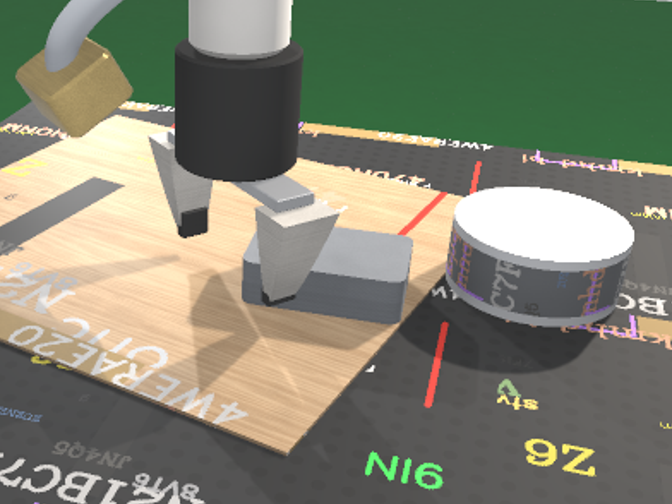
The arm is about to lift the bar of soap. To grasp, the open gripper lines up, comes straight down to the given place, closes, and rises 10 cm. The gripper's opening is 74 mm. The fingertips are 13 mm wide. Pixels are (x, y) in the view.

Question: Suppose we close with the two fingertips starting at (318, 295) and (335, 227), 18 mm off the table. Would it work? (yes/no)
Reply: yes
